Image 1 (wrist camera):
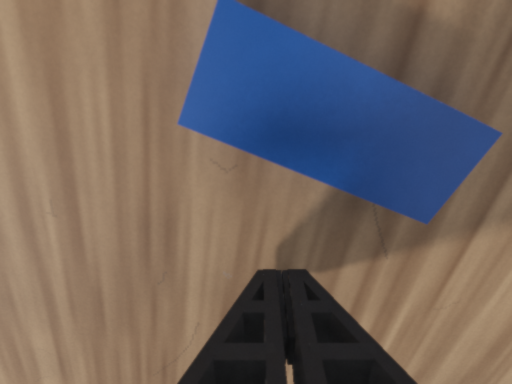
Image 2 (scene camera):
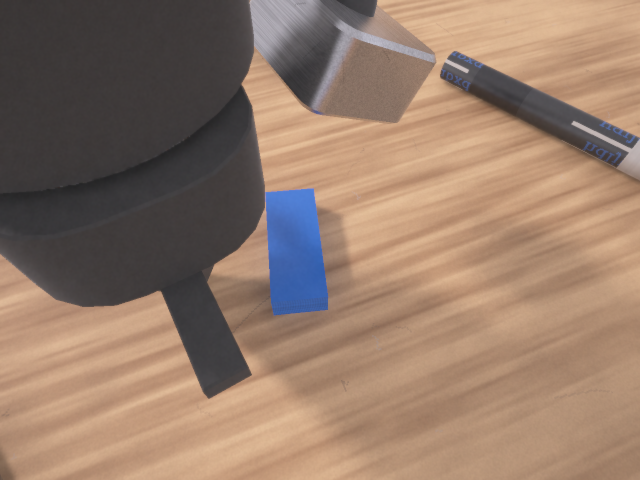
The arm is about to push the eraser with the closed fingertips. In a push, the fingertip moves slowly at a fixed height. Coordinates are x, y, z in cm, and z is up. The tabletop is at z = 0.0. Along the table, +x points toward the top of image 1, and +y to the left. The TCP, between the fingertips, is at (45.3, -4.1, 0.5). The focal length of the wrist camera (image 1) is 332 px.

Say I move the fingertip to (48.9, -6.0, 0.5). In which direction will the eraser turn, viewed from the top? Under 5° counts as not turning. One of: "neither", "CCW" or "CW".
CCW
